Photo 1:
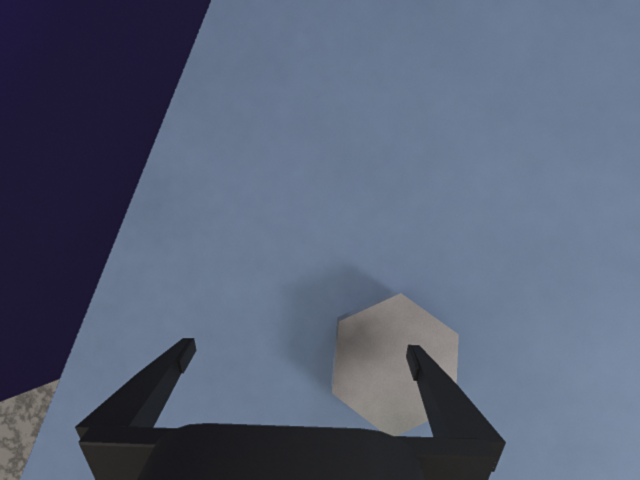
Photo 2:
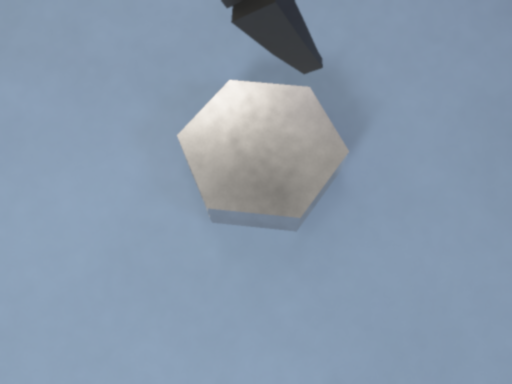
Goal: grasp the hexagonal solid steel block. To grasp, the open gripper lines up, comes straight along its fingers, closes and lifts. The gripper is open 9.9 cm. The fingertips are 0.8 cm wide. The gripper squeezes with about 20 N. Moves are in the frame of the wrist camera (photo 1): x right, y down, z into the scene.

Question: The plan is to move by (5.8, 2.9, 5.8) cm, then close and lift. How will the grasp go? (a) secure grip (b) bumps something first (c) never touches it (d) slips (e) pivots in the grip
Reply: a

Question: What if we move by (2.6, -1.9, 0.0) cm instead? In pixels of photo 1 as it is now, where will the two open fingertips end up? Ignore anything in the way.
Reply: (250, 303) and (461, 309)

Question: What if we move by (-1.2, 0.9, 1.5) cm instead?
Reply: (185, 350) and (375, 356)

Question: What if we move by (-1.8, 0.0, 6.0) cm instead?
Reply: (206, 312) and (352, 316)

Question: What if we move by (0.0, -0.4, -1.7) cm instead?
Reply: (178, 349) and (419, 357)

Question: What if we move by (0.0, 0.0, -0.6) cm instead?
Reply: (190, 348) and (410, 355)

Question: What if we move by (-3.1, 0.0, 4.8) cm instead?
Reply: (179, 316) and (335, 321)

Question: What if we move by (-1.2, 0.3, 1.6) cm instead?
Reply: (185, 338) and (373, 344)
